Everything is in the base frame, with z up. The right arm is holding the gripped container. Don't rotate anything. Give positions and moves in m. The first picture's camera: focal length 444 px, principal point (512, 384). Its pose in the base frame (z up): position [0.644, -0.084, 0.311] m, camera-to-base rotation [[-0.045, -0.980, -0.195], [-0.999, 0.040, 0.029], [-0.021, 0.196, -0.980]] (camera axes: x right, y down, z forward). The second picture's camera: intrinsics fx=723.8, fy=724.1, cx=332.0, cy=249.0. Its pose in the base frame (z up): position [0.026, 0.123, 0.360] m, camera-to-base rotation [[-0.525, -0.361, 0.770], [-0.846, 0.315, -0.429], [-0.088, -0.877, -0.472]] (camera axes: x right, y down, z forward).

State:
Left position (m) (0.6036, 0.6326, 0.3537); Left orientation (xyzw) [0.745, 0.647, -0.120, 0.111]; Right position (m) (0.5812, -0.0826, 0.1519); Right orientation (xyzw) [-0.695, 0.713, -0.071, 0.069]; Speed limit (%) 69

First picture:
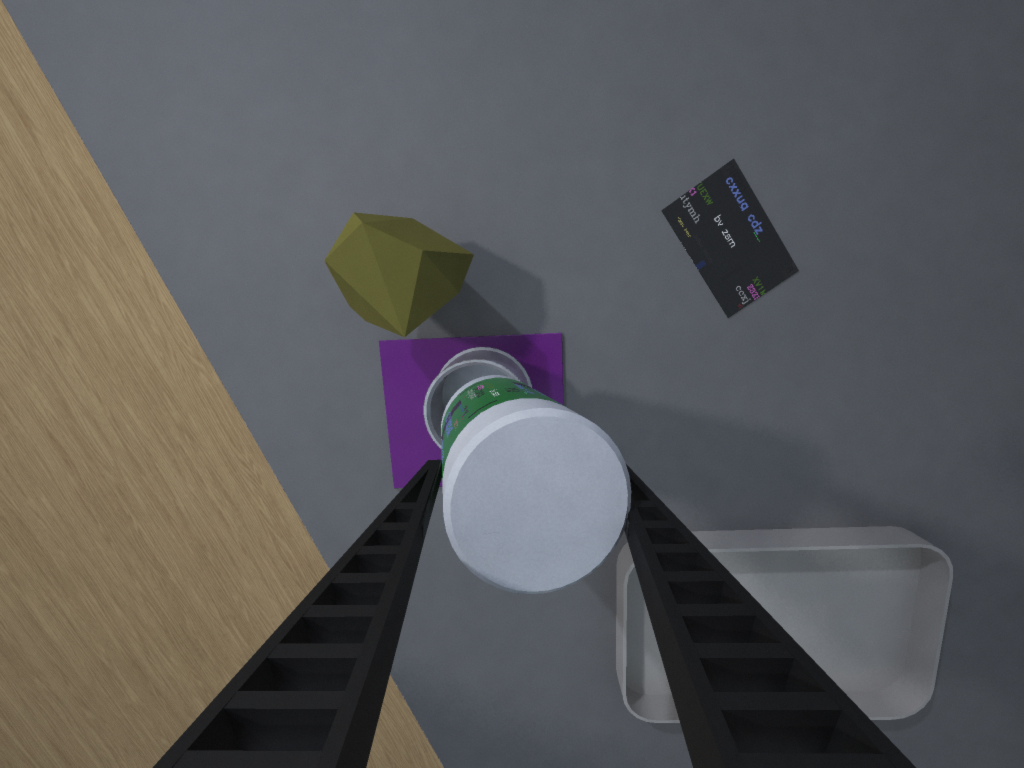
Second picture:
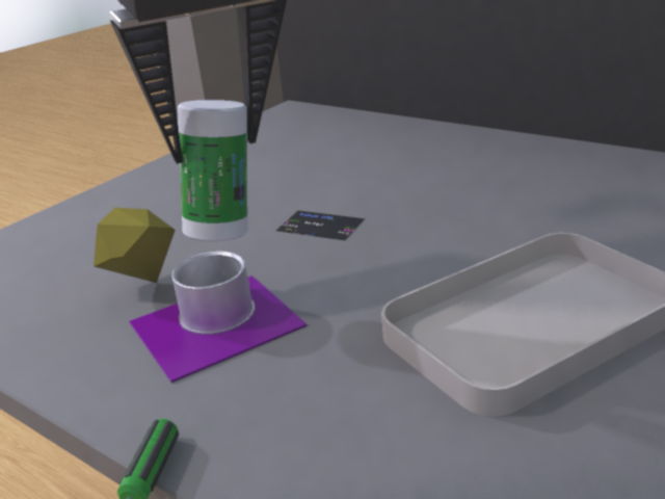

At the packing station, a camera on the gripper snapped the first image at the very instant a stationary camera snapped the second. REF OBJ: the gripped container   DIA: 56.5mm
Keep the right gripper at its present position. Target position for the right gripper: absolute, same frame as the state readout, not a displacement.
(0.5812, -0.0826, 0.1519)
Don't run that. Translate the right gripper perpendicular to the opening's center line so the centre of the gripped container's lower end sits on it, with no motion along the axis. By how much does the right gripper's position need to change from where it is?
(-0.0001, 0.0124, 0.0000)
